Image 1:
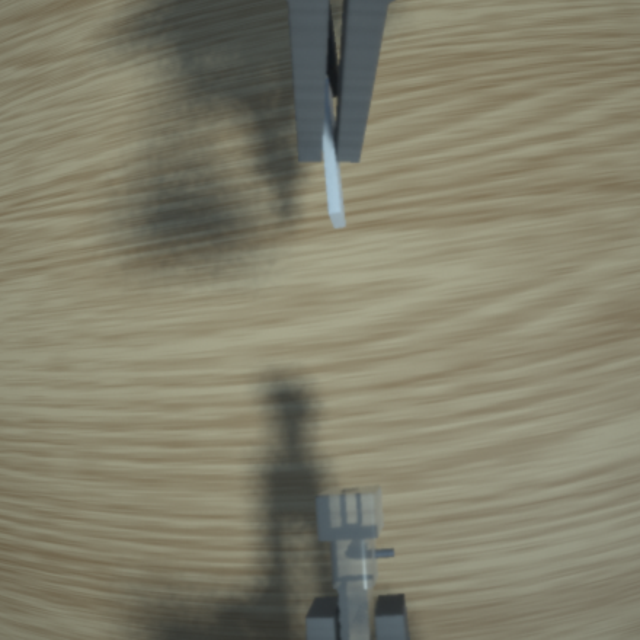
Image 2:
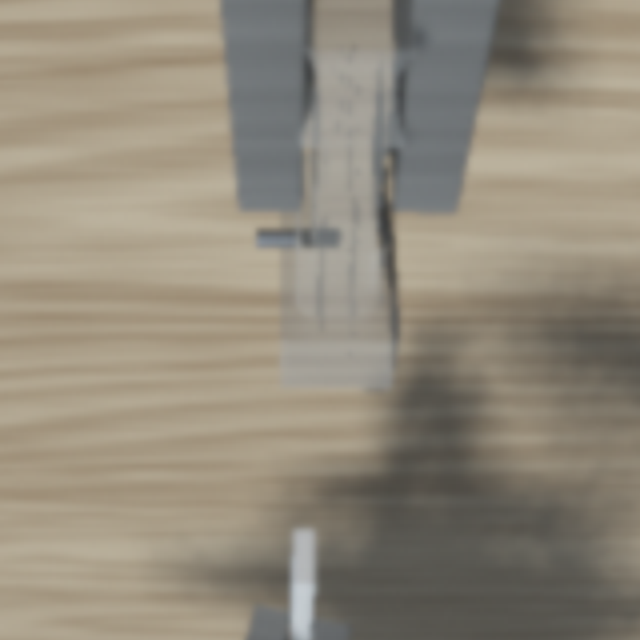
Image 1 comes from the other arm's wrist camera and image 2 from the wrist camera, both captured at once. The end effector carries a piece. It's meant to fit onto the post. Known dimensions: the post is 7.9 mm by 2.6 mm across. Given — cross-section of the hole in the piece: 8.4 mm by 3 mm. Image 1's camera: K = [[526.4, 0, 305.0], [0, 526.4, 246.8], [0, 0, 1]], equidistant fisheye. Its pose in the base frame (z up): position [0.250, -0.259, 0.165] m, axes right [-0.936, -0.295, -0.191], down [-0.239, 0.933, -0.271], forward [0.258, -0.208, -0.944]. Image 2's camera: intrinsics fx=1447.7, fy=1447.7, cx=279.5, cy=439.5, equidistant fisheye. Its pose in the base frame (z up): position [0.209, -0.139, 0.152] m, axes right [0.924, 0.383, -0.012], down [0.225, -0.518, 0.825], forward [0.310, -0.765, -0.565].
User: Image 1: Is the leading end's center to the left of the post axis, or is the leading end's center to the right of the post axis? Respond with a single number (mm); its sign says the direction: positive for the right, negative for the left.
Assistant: -1.7
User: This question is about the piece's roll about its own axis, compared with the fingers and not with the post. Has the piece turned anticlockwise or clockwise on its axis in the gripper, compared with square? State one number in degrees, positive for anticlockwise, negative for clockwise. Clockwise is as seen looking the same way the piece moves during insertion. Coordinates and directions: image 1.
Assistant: 0
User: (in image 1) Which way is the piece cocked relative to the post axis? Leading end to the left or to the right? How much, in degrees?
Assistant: 0 deg
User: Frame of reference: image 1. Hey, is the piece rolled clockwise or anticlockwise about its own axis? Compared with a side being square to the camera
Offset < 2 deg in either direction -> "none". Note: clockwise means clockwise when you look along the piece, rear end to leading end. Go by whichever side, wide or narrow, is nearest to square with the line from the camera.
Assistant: anticlockwise
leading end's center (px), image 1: (350, 490)
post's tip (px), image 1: (337, 220)
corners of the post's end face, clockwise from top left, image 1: (328, 213), (340, 212), (345, 226), (334, 228)
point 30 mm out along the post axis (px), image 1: (349, 358)
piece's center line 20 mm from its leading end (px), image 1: (356, 588)
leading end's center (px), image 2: (334, 319)
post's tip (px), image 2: (303, 556)
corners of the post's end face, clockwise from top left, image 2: (294, 529), (313, 529), (314, 584), (294, 584)
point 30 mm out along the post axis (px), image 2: (310, 446)
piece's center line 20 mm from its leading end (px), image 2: (344, 189)
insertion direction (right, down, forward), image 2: [-0.01, 0.48, 0.87]
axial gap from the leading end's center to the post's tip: 56.1 mm
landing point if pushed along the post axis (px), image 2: (316, 557)
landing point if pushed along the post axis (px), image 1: (329, 221)
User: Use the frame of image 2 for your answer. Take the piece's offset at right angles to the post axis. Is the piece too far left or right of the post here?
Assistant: right
